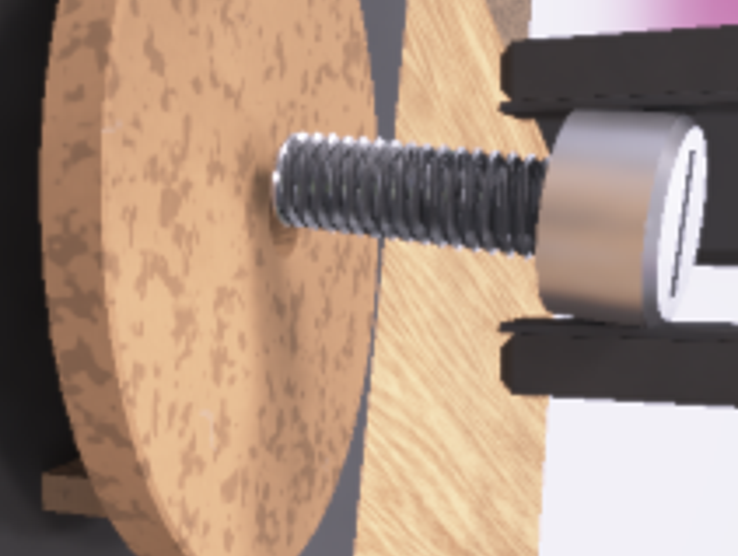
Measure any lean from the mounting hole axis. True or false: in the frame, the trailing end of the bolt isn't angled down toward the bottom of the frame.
False
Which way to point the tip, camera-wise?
Toward the camera.
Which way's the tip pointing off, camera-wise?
Away from the camera.
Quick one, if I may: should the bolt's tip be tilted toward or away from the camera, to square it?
Toward
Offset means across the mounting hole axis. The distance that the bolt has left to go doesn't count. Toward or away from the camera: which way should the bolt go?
Away from the camera
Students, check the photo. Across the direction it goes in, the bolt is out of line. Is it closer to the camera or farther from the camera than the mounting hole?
Closer
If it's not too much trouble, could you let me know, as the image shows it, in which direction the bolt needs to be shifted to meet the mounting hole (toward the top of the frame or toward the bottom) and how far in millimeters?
Toward the bottom of the frame, 3 mm
